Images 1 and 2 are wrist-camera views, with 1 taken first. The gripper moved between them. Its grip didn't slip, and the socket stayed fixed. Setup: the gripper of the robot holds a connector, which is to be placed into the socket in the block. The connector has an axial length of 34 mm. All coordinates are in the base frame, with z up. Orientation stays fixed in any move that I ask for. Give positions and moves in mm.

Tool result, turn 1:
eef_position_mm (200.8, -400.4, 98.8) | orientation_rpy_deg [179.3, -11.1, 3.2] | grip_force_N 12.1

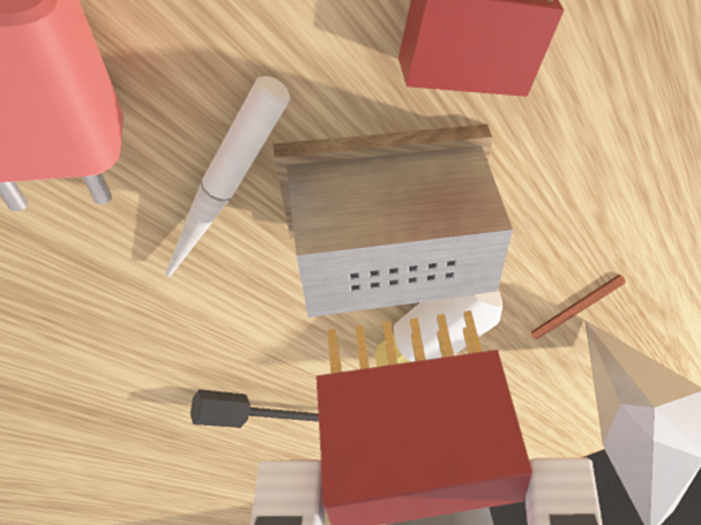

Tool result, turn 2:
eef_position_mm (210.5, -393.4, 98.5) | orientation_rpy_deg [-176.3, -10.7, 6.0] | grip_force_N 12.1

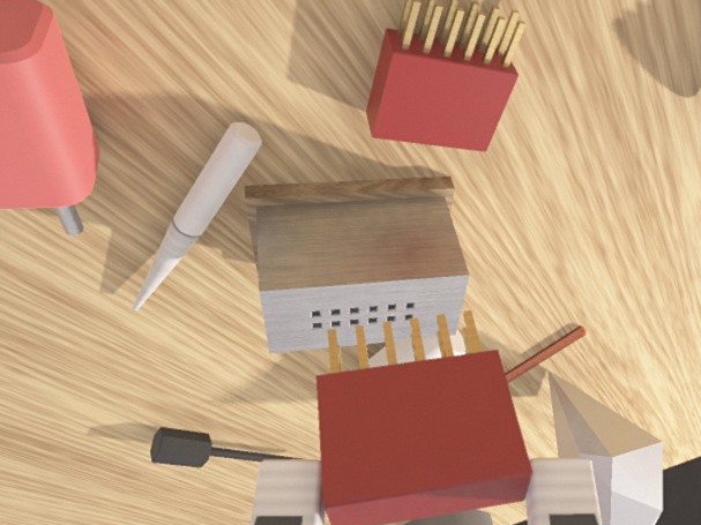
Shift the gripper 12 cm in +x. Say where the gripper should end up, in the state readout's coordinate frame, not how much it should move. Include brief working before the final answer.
Now at (210.5, -393.4, 98.5)
Move by (120.0, 0.0, 0.0)
x: 210.5 + 120.0 = 330.5
y: -393.4 + 0.0 = -393.4
z: 98.5 + 0.0 = 98.5
So: (330.5, -393.4, 98.5)
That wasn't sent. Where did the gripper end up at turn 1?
(200.8, -400.4, 98.8)
